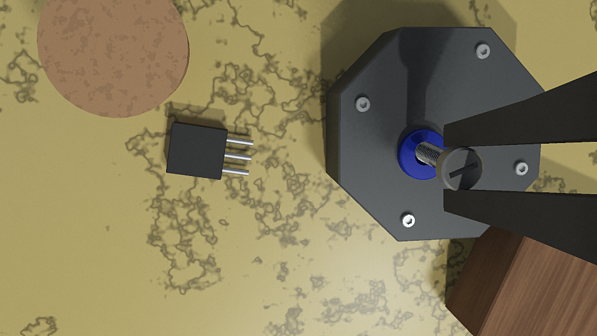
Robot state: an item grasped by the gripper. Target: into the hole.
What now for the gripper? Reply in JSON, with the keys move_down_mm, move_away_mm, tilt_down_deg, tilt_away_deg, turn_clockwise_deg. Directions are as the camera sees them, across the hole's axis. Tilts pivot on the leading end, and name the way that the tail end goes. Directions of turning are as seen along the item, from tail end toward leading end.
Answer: {"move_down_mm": 1.1, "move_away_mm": 2.6, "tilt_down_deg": -3, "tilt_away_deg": -3, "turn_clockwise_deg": 0}

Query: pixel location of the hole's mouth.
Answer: [425, 155]

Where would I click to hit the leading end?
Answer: [424, 151]

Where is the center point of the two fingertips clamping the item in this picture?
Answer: [447, 167]

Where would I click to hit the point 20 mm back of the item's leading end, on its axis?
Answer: [456, 166]

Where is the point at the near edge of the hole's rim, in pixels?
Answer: [415, 151]

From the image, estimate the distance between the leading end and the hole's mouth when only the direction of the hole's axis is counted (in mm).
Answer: 4.2 mm

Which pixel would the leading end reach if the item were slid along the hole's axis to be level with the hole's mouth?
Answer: [418, 149]

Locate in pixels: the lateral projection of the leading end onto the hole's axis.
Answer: [430, 157]
